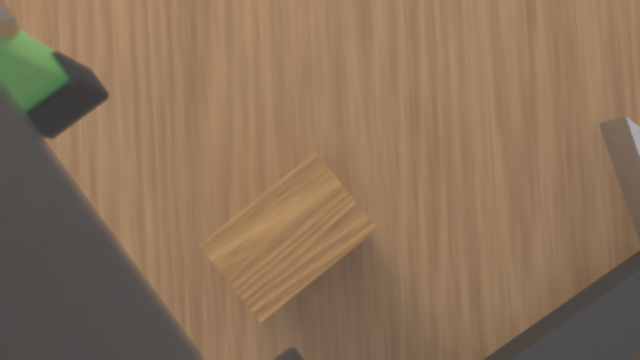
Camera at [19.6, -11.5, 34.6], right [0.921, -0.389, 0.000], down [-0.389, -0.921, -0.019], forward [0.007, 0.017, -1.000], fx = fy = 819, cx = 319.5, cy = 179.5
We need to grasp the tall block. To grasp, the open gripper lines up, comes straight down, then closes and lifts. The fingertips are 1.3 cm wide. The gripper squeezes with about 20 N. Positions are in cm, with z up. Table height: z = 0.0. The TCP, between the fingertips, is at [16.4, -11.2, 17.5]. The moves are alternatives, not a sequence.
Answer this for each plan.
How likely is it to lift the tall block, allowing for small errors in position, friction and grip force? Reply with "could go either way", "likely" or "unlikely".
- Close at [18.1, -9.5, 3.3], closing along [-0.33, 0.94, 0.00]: unlikely
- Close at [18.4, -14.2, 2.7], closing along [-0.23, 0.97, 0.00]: unlikely
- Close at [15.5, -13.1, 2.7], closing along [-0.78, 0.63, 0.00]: unlikely
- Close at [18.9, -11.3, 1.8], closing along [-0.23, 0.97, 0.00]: likely
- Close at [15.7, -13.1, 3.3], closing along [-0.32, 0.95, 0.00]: likely
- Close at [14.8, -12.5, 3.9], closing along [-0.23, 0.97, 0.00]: unlikely
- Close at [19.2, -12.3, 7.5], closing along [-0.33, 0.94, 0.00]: unlikely
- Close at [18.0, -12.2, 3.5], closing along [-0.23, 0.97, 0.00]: likely
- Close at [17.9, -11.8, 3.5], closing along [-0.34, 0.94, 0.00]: likely
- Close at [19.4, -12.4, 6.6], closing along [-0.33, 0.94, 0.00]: likely
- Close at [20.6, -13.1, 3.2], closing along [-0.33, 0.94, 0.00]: could go either way
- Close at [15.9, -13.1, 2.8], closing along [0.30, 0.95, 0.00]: unlikely
